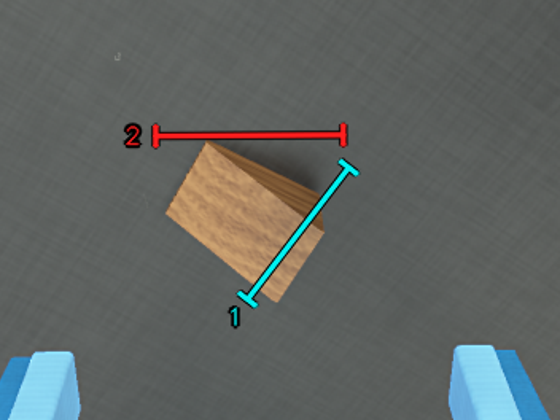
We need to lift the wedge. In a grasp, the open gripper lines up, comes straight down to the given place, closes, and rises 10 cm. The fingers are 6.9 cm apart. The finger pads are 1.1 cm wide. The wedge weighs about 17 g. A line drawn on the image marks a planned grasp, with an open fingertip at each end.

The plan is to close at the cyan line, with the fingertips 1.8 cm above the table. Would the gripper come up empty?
No.
